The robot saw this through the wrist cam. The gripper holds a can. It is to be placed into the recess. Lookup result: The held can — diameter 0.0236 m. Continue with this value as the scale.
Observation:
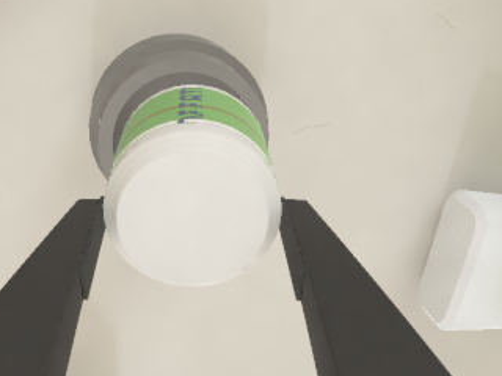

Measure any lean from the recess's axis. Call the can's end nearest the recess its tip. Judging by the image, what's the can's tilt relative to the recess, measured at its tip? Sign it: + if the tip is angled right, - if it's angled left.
8°

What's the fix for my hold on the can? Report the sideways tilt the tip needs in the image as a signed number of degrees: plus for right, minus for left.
-8°

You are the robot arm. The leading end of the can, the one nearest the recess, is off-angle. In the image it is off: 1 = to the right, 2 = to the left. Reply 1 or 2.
1

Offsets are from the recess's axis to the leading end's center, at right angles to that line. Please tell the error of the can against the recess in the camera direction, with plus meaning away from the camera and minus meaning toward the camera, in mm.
-2 mm

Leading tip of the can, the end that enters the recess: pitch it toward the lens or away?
Away

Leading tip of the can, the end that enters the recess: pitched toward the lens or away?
Toward the lens

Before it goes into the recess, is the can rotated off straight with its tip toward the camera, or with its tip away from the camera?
It's rotated with its tip toward the camera.
